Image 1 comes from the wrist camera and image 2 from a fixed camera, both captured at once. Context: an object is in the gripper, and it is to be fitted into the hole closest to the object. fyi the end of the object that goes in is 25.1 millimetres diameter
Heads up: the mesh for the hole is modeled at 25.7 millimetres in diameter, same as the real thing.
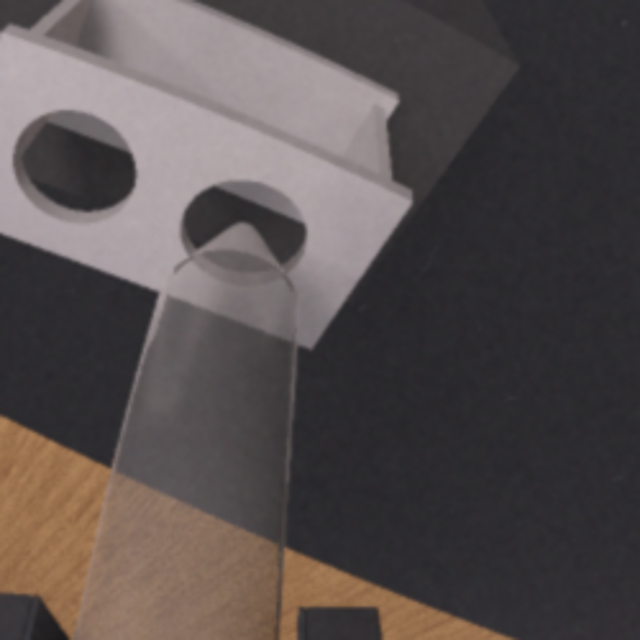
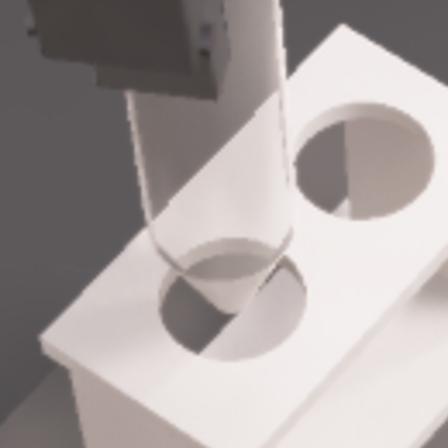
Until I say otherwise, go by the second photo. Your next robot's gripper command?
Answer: It's lined up and straight, so push it straight in.
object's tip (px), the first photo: (242, 236)
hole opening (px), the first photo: (243, 235)
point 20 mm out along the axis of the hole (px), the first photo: (231, 297)
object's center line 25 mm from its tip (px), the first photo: (227, 316)
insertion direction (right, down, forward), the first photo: [0.00, -0.74, 0.68]
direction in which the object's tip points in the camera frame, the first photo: [0.00, -0.74, 0.68]
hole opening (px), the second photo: (232, 299)
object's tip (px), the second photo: (231, 298)
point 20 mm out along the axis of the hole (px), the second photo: (223, 228)
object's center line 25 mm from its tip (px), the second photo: (221, 209)
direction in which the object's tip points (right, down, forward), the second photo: [0.02, 0.42, 0.91]
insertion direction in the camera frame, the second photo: [0.02, 0.42, 0.91]
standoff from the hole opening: 0.2 mm
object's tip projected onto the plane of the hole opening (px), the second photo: (231, 298)
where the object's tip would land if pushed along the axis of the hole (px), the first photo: (242, 235)
